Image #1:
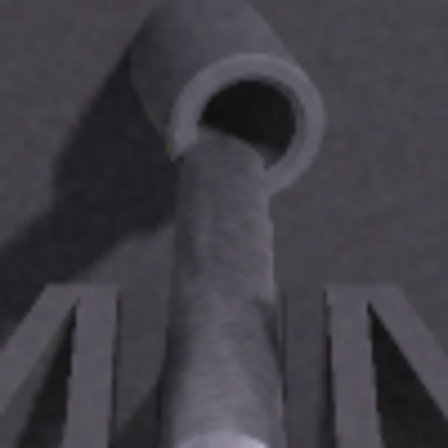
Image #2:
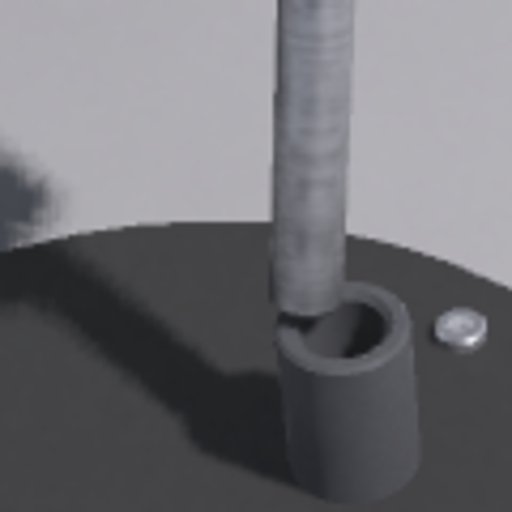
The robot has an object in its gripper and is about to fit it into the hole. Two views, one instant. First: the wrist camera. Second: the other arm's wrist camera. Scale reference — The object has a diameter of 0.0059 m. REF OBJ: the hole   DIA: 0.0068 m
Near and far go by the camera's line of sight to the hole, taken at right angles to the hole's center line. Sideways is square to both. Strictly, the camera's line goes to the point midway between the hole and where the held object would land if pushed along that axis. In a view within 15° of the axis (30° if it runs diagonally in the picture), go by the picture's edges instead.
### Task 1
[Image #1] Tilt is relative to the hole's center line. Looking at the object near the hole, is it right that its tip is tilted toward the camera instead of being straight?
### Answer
No
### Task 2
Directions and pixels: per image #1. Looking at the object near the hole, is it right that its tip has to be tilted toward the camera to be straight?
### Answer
Yes
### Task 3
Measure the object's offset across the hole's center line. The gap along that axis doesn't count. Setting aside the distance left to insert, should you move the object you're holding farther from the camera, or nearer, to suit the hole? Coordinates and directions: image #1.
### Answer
Nearer
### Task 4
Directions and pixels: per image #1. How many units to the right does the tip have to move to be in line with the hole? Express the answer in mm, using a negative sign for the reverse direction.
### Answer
+3.0
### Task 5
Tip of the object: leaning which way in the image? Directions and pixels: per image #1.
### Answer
Right
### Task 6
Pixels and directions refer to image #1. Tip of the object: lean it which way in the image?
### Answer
Left
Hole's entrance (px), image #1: (248, 131)
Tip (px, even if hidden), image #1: (222, 176)
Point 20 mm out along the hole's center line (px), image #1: (327, 253)
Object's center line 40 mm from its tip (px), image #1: (222, 401)
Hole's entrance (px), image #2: (342, 323)
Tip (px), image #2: (305, 303)
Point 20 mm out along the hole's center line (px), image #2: (323, 126)
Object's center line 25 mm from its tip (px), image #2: (315, 12)
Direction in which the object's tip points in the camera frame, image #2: [-0.06, 0.83, 0.55]
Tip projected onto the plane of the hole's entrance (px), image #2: (306, 310)
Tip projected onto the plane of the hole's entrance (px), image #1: (220, 172)
